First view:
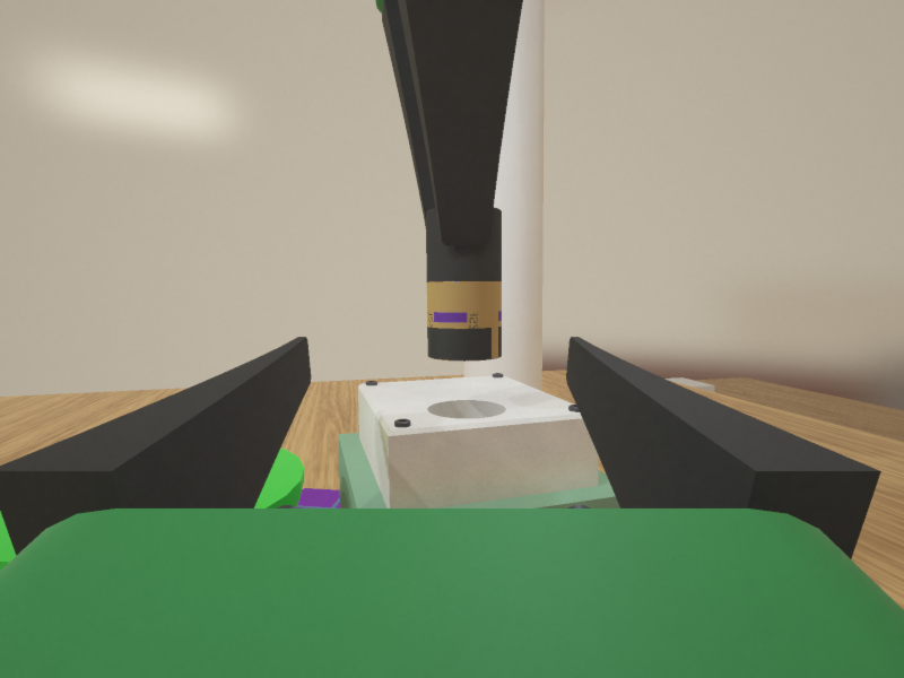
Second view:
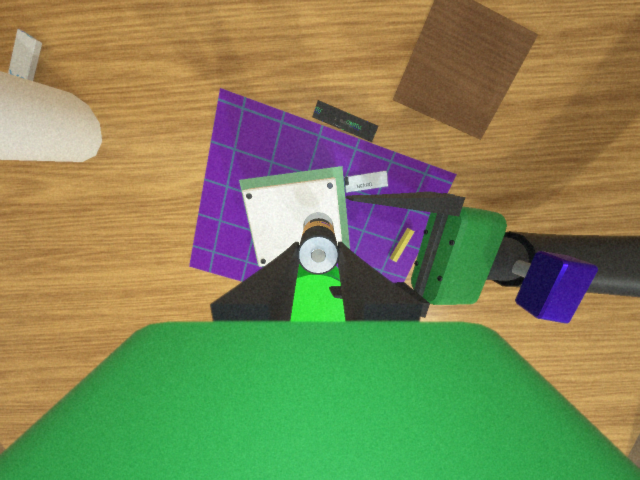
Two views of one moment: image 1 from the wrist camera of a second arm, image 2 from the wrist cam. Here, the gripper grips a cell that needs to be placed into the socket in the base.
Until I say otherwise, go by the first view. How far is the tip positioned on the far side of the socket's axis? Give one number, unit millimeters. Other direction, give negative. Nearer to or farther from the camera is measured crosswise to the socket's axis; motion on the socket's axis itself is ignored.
0

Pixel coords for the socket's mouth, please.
(466, 408)

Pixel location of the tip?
(464, 356)

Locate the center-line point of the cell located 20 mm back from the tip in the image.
(464, 299)

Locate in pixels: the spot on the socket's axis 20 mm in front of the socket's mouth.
(466, 352)

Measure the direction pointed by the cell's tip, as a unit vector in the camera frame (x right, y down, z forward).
[0.01, 1.00, 0.08]

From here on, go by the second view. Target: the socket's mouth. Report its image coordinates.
(318, 227)

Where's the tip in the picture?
(318, 233)

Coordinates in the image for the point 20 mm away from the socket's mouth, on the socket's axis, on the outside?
(318, 233)

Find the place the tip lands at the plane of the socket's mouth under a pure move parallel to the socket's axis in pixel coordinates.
(318, 228)

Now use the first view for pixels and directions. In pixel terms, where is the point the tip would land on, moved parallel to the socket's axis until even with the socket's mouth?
(465, 409)
